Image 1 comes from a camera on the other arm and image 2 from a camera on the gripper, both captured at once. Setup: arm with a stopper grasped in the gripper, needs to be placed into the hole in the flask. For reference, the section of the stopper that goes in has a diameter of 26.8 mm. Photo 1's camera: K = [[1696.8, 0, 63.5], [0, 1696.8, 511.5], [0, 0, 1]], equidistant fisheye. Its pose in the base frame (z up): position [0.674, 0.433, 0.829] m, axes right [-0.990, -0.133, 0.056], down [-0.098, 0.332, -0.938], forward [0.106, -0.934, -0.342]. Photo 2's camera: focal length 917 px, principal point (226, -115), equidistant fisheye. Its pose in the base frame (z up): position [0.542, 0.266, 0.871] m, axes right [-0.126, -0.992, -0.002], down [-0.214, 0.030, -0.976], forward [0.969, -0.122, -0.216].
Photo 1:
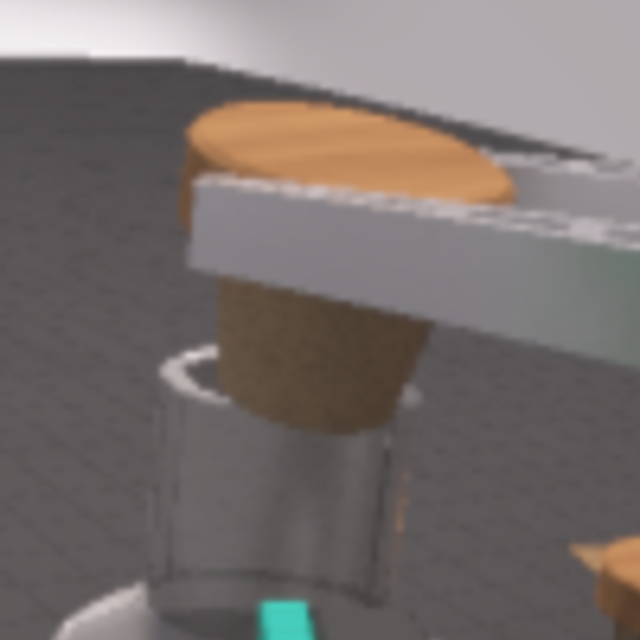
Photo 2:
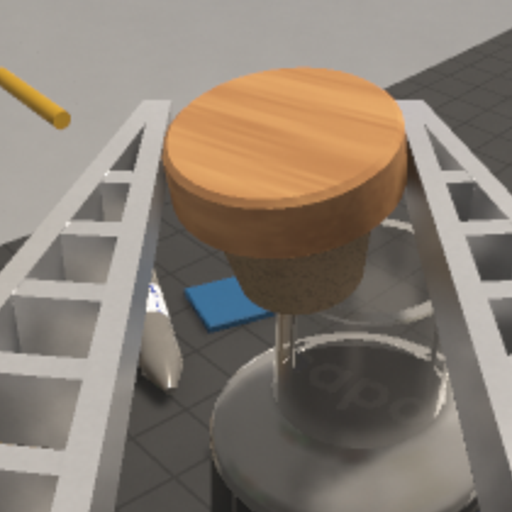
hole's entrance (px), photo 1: (290, 379)
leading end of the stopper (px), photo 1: (307, 392)
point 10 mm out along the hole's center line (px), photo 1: (297, 302)
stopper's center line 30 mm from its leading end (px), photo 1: (354, 154)
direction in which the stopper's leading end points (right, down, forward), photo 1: [-0.12, 0.86, 0.49]
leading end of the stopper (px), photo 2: (301, 271)
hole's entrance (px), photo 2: (371, 265)
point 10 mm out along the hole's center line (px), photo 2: (375, 219)
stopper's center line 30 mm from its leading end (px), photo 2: (281, 129)
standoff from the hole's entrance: 2.0 mm
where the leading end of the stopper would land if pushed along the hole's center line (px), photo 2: (301, 280)
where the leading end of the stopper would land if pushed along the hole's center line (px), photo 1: (305, 408)
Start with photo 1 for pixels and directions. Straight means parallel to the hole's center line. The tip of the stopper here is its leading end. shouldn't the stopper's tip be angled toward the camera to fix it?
yes
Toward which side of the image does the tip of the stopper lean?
Left
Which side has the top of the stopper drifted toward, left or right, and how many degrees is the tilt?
Right, 5°
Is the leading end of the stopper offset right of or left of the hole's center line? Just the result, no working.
right
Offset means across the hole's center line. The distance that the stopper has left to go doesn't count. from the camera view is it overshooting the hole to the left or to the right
to the right
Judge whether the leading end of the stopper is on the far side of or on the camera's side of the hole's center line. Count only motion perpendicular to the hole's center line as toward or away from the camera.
camera's side
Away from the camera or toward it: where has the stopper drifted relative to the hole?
Toward it
